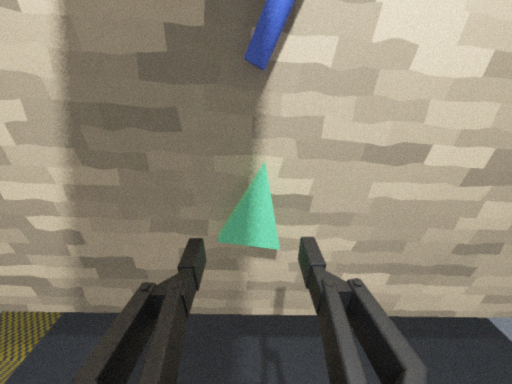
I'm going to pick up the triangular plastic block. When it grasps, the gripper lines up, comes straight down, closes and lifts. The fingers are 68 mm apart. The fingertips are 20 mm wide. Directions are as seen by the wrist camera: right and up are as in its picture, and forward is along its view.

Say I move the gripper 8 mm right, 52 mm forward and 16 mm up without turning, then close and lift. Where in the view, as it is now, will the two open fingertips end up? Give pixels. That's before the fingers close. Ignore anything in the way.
(226, 218) and (295, 217)

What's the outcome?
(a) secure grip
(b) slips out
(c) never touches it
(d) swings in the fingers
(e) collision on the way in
e

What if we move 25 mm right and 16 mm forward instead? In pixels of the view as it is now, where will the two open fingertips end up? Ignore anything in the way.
(241, 244) and (325, 242)

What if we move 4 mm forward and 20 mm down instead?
(206, 274) and (297, 273)

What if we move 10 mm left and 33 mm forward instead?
(203, 238) and (279, 237)

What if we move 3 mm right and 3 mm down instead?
(209, 253) and (302, 252)
